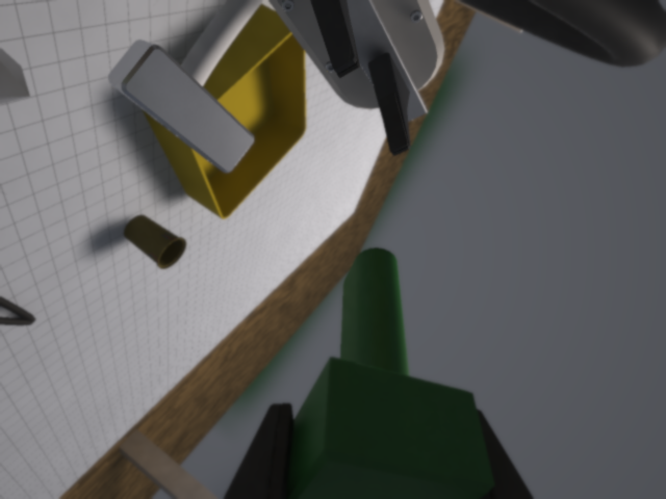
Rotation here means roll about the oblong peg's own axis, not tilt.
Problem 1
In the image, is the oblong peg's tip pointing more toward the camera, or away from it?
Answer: away
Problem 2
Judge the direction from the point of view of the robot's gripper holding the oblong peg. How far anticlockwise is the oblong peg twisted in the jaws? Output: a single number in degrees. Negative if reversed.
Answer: -19
